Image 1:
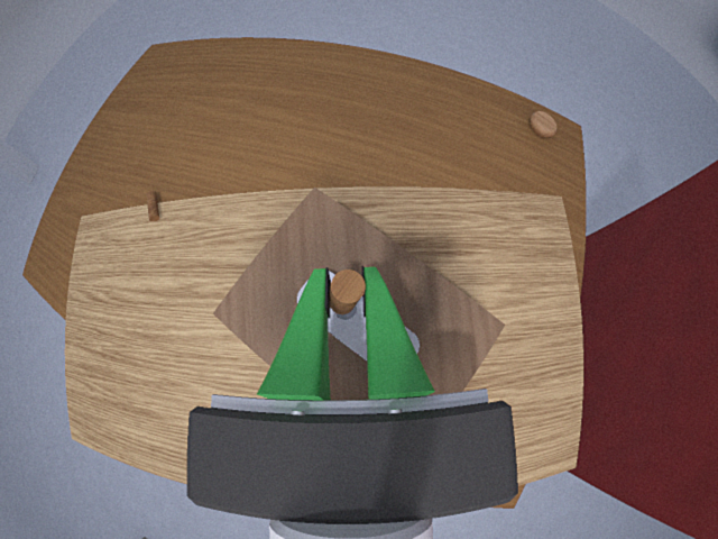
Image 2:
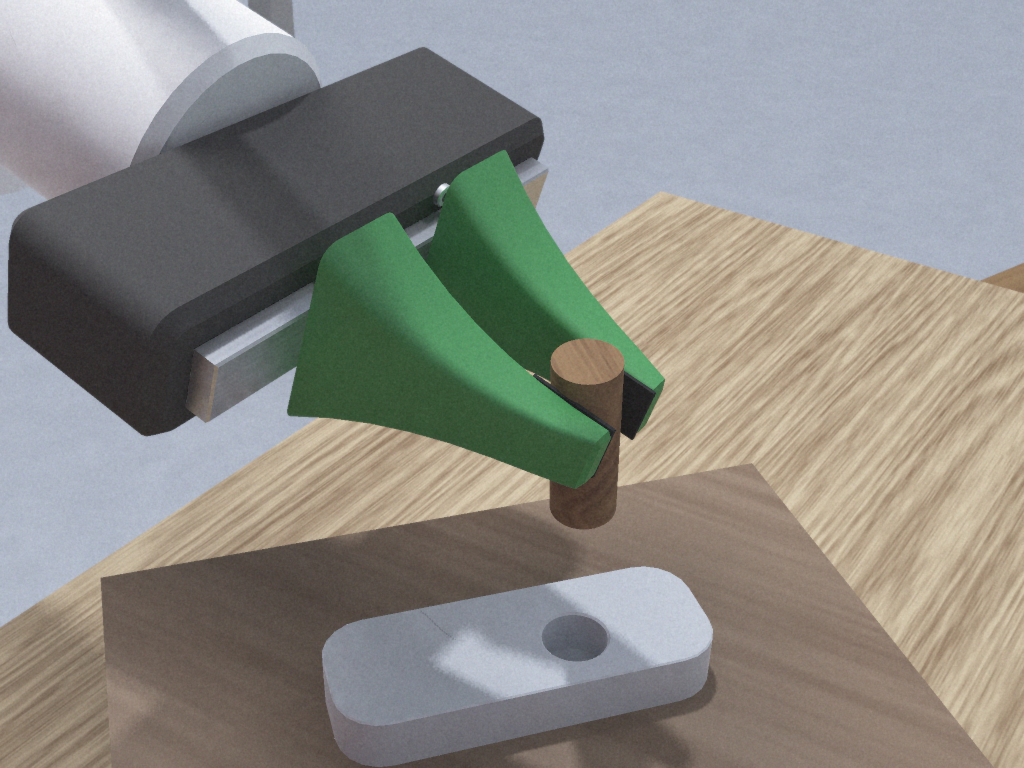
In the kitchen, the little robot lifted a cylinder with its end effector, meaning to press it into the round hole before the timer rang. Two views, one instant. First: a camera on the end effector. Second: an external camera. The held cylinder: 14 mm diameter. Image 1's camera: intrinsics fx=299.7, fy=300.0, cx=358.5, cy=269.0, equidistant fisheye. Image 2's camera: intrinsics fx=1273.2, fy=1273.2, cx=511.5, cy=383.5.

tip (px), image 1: (342, 301)
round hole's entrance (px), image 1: (345, 308)
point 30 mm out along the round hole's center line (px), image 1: (342, 303)
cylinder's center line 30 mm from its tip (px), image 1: (346, 290)
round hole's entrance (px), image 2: (574, 636)
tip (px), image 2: (582, 505)
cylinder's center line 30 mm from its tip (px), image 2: (586, 395)
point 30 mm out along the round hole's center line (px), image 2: (581, 531)
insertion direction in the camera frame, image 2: [-0.02, 0.85, 0.53]
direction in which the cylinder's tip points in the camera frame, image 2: [0.01, 0.77, 0.64]
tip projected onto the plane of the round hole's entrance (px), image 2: (574, 637)
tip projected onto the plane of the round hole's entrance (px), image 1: (345, 308)
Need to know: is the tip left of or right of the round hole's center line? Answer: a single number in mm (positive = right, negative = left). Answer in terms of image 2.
0
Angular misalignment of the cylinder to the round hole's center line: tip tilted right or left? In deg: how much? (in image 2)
right, 1.2°
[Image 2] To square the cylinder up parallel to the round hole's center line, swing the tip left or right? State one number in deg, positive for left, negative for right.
1.2
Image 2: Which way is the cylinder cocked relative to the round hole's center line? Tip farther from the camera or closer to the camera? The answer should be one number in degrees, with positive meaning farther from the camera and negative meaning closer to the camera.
7.7
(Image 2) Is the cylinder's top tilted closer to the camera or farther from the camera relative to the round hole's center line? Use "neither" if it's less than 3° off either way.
closer
